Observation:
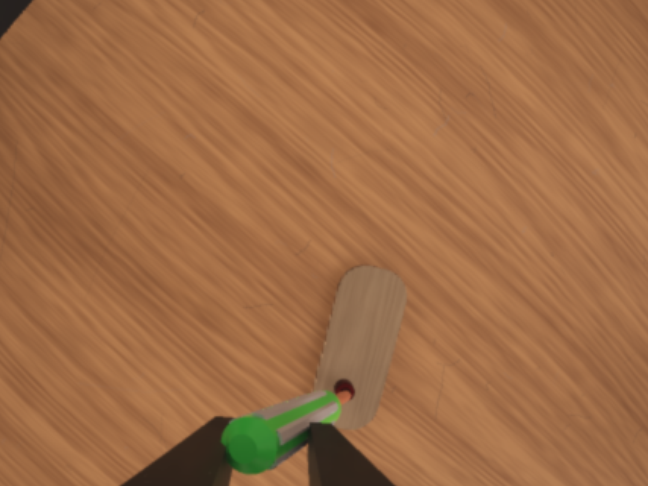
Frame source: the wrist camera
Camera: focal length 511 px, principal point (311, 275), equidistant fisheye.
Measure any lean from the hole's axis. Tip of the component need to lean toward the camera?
Yes
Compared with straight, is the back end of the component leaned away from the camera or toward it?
Toward the camera
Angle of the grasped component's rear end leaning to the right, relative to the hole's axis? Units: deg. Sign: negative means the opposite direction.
-11
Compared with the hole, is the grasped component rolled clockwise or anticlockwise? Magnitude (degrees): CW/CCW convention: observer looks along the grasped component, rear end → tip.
Unclear from this view: somewhere between 17° clockwise and 18° anticlockwise. I'd look again from closer, or from another side.
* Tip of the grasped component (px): (346, 395)
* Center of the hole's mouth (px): (345, 392)
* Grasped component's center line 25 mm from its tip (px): (332, 402)
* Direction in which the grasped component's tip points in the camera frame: [0.24, 0.13, 0.96]
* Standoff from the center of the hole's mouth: 7.6 mm
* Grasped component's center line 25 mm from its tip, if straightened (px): (353, 418)
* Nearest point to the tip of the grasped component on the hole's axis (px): (347, 398)
